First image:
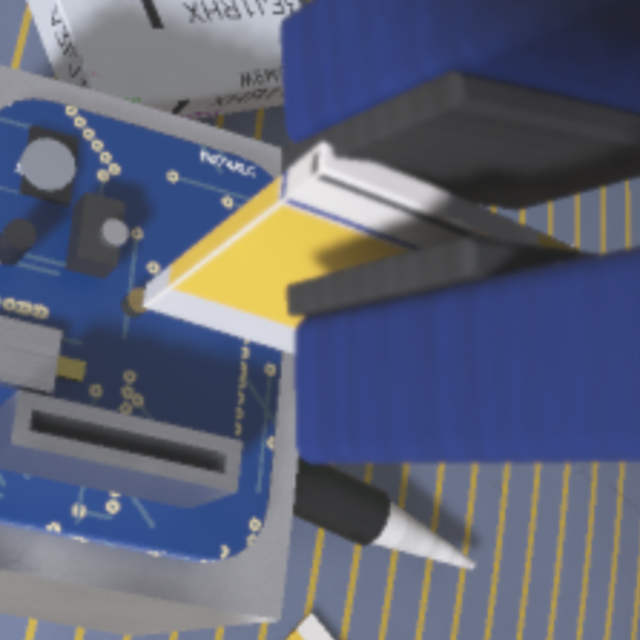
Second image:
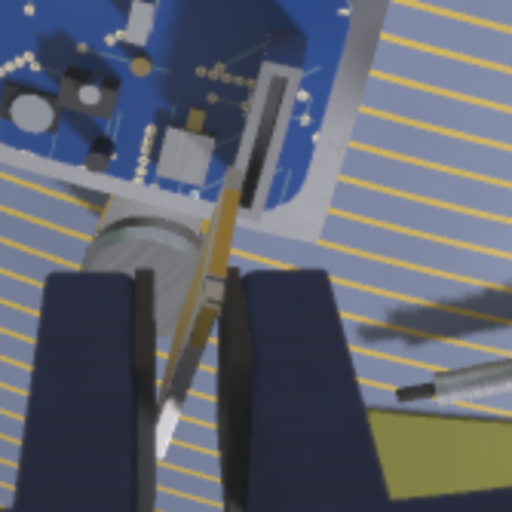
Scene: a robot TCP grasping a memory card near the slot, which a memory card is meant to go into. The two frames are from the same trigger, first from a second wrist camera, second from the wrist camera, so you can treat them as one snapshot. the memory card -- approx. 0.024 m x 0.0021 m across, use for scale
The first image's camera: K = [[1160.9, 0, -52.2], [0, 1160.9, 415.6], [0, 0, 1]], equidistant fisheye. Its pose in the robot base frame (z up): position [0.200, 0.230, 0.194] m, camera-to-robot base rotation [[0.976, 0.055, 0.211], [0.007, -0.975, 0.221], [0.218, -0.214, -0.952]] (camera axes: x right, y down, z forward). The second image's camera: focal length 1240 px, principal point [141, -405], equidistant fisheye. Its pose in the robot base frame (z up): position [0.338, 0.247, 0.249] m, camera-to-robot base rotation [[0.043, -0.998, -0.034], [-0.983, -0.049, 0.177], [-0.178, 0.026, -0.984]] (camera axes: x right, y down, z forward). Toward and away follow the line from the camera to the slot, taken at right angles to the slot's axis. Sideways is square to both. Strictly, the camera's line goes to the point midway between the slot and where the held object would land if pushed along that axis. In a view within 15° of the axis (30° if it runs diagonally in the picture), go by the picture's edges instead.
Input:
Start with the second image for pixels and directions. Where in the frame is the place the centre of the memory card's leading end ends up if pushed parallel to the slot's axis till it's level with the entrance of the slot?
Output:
[237, 137]
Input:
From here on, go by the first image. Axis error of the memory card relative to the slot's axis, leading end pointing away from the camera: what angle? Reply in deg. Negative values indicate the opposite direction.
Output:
1.3
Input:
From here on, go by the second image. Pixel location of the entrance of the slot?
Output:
[261, 144]
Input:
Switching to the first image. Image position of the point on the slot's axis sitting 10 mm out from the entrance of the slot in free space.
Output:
[165, 424]
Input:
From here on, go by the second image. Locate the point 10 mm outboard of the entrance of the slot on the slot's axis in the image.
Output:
[255, 173]
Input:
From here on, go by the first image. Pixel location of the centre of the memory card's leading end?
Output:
[263, 334]
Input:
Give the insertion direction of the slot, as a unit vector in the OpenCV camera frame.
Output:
[-0.22, 0.21, 0.95]
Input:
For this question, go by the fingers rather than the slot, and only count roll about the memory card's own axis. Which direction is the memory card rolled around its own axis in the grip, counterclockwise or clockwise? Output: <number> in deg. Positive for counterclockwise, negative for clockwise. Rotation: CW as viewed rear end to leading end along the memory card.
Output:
-14.5
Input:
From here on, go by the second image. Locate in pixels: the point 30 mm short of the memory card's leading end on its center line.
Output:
[183, 375]
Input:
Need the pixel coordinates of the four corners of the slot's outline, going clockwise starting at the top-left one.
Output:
[272, 74], [288, 78], [251, 210], [235, 206]
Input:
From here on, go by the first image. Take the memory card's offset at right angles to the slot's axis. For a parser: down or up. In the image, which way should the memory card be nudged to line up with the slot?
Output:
down
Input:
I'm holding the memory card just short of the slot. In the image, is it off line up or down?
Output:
up
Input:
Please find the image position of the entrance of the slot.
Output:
[131, 442]
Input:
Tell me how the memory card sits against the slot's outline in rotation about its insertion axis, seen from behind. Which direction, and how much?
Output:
Clockwise, 2.8 degrees
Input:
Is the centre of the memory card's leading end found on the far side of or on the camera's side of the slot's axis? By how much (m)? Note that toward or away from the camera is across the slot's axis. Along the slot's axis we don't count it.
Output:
Far side, 0.0025 m
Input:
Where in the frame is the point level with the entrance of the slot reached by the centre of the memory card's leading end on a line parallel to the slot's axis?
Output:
[136, 410]
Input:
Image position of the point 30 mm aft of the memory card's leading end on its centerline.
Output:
[455, 224]
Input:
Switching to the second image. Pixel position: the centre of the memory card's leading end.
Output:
[211, 240]
